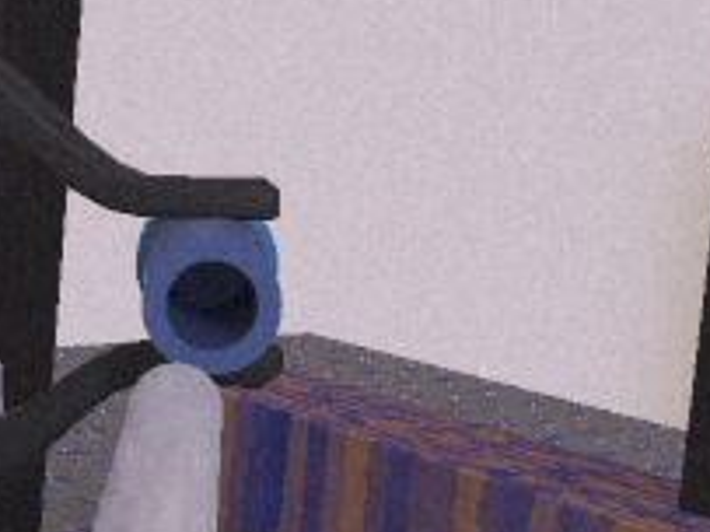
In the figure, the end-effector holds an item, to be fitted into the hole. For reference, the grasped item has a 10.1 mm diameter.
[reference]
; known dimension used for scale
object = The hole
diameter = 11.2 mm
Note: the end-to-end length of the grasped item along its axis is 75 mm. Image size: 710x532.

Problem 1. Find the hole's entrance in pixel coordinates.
(211, 305)
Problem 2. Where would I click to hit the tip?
(176, 405)
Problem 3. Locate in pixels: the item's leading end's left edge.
(141, 405)
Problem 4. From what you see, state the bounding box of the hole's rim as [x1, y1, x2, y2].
[166, 260, 257, 350]
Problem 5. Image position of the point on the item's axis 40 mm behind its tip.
(156, 525)
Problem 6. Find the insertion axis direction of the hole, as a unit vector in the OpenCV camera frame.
[-0.01, -0.14, 0.99]
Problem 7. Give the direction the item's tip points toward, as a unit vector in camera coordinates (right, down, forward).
[0.03, -0.14, 0.99]
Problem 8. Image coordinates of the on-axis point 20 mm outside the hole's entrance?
(216, 340)
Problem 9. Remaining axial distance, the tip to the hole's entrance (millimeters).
Can't tell exactly from nearly end-on: roughly 12 to 32 mm. A look from the side would settle it.
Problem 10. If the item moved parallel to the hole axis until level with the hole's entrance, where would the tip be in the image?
(176, 366)
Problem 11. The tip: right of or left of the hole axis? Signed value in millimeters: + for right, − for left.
-4
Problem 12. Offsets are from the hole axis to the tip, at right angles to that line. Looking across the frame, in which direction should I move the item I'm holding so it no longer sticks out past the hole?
To the right.
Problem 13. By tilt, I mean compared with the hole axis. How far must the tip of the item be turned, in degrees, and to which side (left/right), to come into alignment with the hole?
2 degrees, left
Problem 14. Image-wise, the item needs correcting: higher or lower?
Higher
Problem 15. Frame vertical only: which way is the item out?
Toward the bottom
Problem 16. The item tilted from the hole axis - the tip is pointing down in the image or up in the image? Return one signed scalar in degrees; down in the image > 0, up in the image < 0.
0
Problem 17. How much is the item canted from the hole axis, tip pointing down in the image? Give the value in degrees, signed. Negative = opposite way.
0
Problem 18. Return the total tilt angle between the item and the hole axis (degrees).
2°
